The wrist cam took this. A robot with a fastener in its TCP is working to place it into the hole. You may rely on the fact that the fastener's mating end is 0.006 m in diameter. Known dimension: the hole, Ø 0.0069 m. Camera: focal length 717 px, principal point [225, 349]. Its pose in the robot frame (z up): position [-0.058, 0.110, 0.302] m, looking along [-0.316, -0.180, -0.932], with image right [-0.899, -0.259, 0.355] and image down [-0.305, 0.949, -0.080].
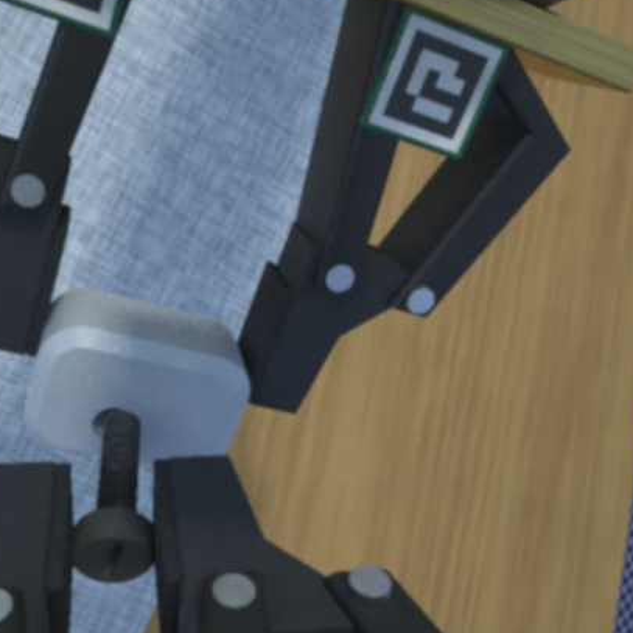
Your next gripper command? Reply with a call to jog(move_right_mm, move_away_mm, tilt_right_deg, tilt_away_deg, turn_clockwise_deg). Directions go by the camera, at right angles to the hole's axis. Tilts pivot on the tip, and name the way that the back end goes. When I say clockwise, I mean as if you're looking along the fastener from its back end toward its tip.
jog(-1.6, 1.5, 4, -10, 0)

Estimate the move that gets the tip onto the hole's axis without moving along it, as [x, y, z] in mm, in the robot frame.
[0.9, 1.6, -1.1]

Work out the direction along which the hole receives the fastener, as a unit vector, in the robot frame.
[0.00, -0.58, -0.82]
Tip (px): [122, 422]
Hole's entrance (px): [113, 425]
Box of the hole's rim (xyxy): [92, 407, 134, 442]
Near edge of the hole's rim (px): [112, 407]
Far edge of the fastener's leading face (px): [123, 435]
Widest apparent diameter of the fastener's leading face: 36 px
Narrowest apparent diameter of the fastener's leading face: 25 px
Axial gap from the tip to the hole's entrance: 2 mm
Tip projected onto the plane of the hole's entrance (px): [122, 417]
